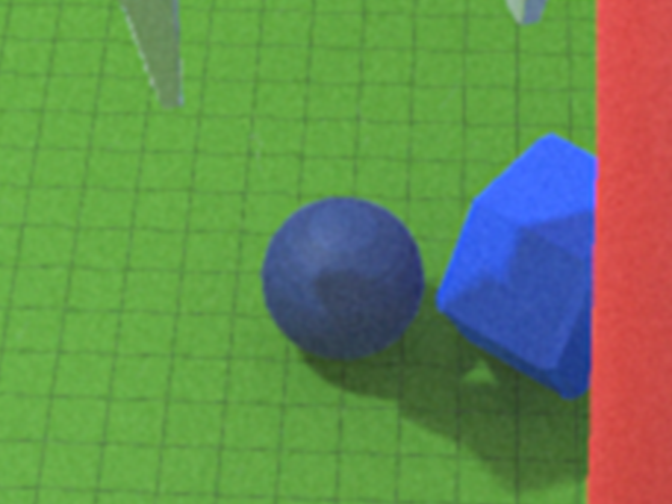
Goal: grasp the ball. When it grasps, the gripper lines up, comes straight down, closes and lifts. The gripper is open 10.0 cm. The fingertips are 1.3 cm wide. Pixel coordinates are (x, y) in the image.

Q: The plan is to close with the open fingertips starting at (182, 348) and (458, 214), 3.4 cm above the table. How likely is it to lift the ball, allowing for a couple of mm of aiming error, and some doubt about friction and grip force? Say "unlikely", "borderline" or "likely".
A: borderline
